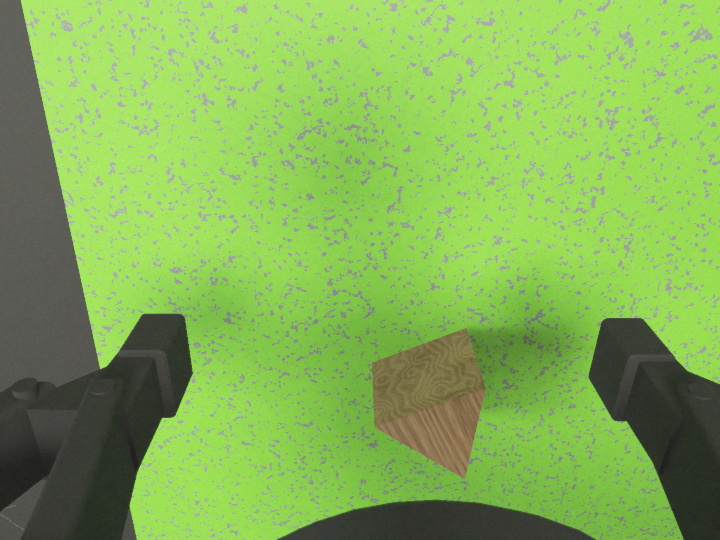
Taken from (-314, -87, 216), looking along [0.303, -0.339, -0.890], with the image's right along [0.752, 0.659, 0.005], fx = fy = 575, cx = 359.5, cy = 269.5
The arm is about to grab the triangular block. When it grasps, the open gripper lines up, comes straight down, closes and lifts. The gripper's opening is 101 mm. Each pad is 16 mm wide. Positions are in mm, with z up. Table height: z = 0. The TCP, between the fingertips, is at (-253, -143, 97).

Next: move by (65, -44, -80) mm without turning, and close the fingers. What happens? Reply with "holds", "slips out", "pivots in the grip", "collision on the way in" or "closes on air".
holds

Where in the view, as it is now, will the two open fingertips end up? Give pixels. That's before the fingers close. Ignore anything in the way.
(308, 385) and (540, 387)
